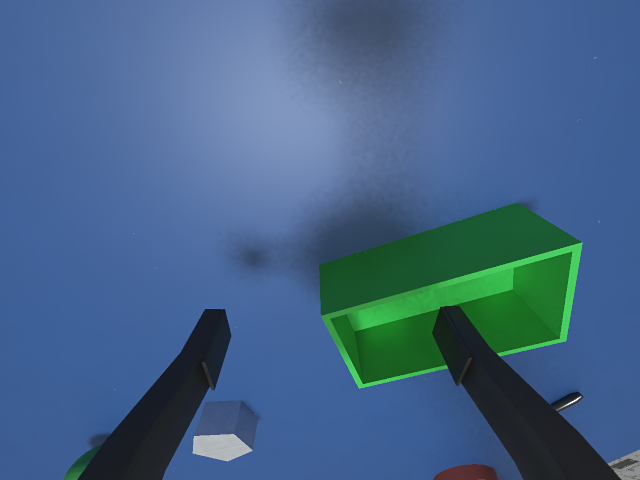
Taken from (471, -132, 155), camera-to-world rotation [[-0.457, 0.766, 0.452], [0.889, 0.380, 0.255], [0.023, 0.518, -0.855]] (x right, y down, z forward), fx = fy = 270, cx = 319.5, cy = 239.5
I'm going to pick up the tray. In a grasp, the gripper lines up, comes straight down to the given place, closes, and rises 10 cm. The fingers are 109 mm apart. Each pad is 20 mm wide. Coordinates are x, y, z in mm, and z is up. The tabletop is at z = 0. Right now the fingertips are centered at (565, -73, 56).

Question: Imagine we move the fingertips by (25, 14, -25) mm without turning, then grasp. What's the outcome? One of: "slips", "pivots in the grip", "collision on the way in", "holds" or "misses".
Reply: holds

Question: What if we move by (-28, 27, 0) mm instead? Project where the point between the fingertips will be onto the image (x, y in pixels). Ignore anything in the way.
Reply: (407, 302)

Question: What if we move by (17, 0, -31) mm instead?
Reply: (317, 301)

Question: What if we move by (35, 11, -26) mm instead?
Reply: (320, 329)

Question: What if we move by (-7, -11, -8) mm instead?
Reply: (319, 294)

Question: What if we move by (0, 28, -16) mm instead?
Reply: (372, 314)

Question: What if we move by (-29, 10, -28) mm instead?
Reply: (370, 256)
